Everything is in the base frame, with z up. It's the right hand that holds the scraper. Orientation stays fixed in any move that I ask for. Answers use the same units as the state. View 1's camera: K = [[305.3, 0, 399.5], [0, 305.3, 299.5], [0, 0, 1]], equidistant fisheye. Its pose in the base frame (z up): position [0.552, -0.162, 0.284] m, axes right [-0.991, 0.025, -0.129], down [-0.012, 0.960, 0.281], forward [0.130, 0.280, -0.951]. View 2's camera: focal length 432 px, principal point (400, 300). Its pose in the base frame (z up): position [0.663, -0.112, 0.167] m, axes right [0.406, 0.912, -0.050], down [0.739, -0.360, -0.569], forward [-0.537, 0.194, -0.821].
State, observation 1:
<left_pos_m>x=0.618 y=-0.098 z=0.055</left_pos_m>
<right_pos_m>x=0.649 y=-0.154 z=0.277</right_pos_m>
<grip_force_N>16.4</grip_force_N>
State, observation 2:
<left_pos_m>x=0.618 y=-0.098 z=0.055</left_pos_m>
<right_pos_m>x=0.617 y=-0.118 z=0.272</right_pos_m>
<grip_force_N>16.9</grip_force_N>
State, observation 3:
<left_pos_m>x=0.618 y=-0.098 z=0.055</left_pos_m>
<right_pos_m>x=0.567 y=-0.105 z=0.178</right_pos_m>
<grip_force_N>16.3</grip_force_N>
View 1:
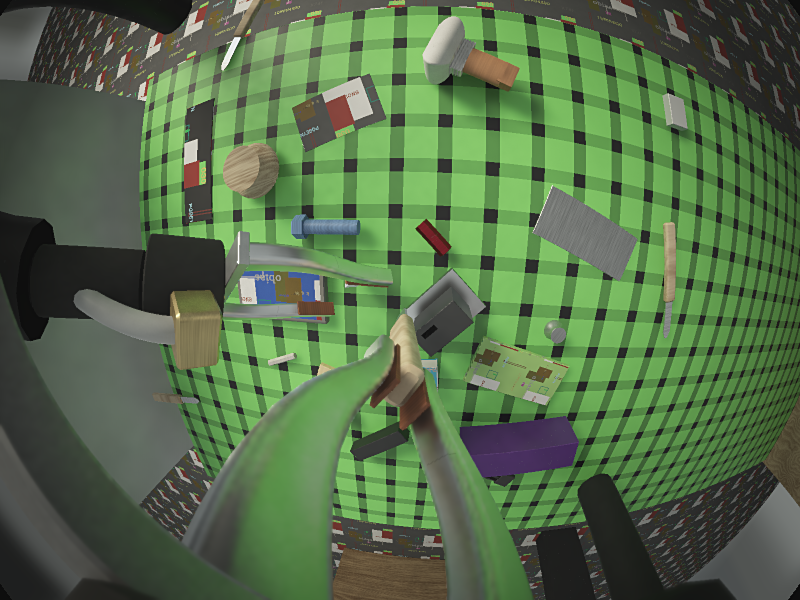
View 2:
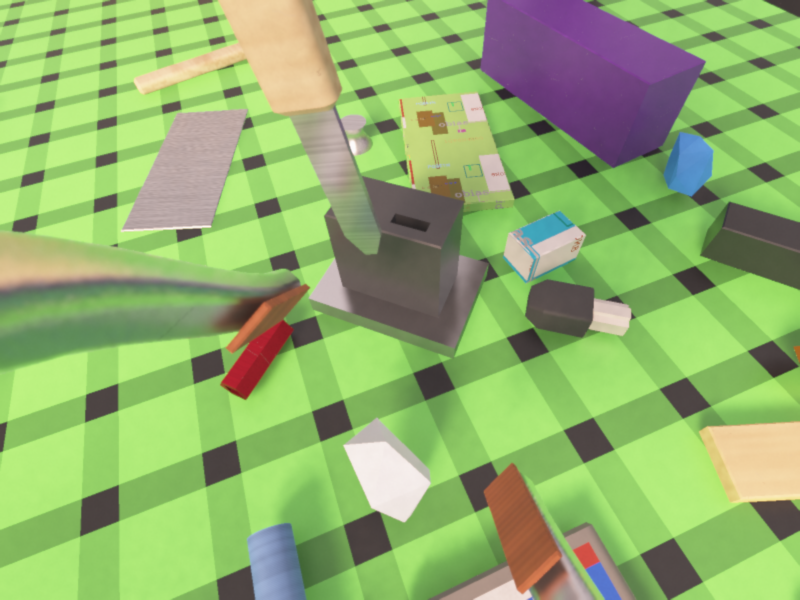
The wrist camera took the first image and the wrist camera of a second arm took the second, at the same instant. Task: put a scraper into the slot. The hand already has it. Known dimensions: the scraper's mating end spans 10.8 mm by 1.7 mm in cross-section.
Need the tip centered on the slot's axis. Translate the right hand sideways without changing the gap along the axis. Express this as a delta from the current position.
x=-0.021 y=0.022 z=0.000
